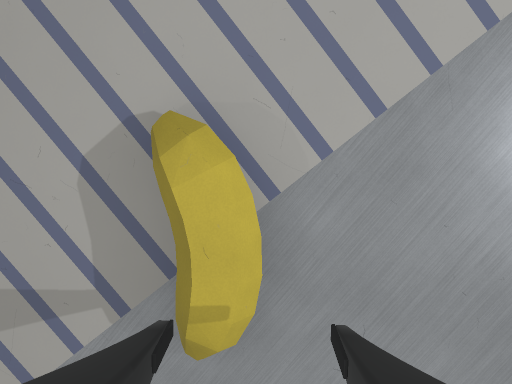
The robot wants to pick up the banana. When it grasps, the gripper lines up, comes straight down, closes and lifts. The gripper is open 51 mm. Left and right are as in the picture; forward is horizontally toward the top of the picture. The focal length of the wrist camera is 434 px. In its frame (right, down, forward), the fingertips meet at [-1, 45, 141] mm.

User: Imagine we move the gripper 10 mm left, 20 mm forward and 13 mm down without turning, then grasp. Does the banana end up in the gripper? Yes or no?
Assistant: No

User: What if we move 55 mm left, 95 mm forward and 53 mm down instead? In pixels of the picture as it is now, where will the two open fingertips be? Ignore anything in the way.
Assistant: [64, 58] and [184, 60]

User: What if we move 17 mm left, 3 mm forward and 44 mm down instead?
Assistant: [154, 276] and [273, 279]

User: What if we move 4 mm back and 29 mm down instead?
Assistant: [189, 304] and [319, 308]

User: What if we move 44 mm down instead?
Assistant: [195, 283] and [315, 286]
